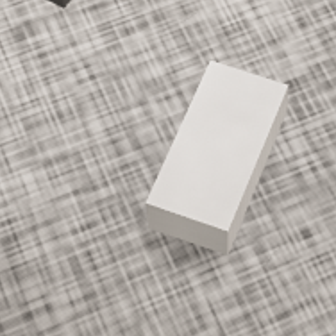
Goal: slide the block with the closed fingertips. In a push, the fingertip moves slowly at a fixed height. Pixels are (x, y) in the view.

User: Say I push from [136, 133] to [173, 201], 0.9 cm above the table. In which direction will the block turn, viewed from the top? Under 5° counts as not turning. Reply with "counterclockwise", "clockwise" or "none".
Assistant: counterclockwise

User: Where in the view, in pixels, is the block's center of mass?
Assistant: [219, 156]

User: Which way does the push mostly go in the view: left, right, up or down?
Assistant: down
